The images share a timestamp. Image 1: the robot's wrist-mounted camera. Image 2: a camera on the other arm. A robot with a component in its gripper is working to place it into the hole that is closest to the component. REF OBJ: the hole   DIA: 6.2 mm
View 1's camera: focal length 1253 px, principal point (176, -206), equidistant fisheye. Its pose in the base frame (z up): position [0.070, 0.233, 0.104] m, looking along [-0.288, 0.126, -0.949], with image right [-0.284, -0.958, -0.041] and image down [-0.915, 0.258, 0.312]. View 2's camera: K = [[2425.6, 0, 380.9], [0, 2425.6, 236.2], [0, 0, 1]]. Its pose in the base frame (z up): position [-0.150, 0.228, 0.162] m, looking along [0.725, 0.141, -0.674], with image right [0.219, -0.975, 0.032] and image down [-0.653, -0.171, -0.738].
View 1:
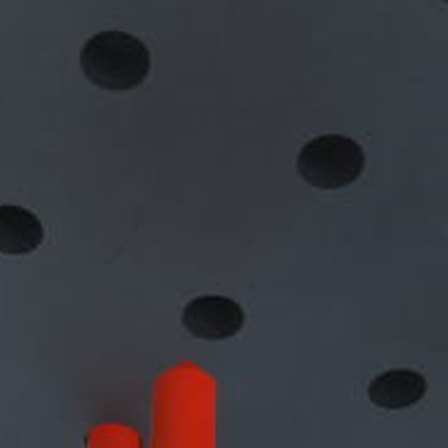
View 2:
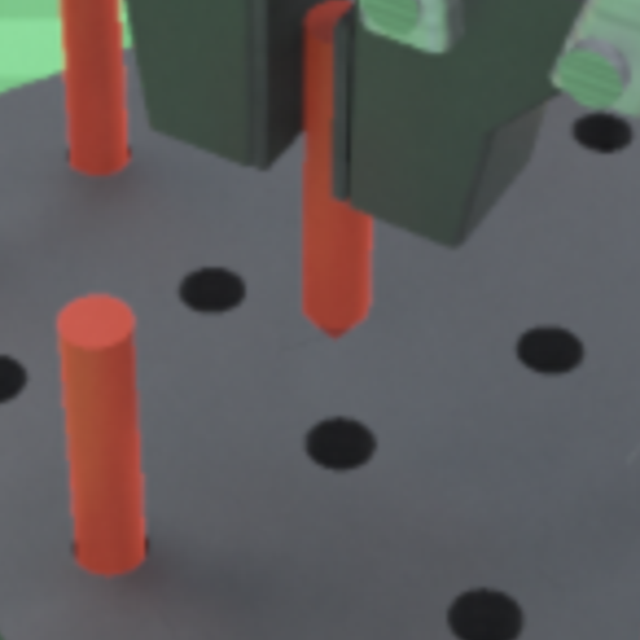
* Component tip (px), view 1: (186, 364)
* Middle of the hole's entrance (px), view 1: (213, 317)
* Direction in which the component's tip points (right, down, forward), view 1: [0.04, -0.31, 0.95]
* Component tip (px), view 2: (334, 333)
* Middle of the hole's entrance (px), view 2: (340, 443)
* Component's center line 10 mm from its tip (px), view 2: (337, 246)
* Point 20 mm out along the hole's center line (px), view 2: (345, 273)
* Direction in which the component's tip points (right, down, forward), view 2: [-0.03, 0.74, 0.67]
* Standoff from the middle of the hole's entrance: 10 mm
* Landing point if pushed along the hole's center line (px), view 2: (332, 413)
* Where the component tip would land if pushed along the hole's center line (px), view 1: (189, 297)

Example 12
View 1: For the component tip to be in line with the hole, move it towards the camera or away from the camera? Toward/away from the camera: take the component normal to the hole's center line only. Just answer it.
Away

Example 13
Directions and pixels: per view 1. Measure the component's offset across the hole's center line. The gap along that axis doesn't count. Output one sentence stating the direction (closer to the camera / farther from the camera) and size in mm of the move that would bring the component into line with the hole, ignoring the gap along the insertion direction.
Move it 3 mm farther from the camera.

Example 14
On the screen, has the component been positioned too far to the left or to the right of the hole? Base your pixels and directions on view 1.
It has been positioned too far to the left.

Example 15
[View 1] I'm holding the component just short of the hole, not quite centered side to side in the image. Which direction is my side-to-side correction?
Rightward.

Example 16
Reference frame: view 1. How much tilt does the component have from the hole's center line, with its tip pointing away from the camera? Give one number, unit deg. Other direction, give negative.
0
